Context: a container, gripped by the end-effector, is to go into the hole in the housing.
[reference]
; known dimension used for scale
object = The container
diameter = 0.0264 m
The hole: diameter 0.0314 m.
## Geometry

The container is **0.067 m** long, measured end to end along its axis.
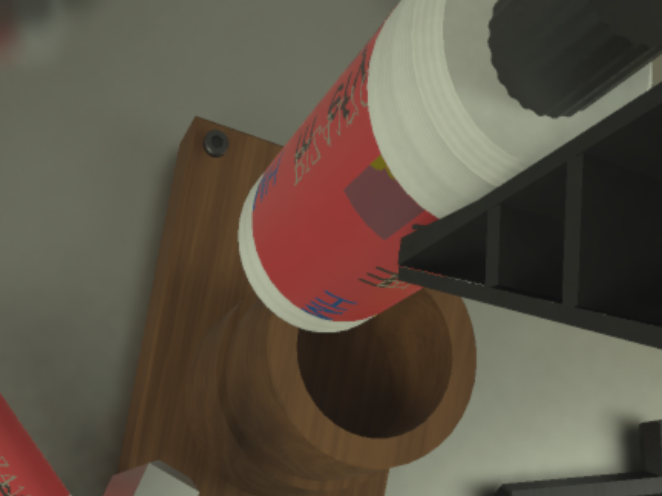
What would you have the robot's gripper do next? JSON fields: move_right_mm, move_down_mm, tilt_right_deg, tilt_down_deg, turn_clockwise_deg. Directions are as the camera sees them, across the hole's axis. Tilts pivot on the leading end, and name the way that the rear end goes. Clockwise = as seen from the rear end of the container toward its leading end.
{"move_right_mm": 21.6, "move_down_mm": 9.2, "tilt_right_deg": 1, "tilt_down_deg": 0, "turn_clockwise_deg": 0}

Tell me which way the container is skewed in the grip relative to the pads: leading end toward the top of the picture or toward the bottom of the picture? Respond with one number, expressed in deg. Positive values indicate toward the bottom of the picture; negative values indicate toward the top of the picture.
0
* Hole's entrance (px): (376, 352)
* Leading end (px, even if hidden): (316, 248)
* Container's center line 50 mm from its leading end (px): (515, 75)
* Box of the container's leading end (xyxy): [247, 173, 382, 321]
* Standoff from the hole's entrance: 22.0 mm
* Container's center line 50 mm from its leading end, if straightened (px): (521, 72)
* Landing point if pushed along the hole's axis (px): (265, 292)
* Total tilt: 1 degree
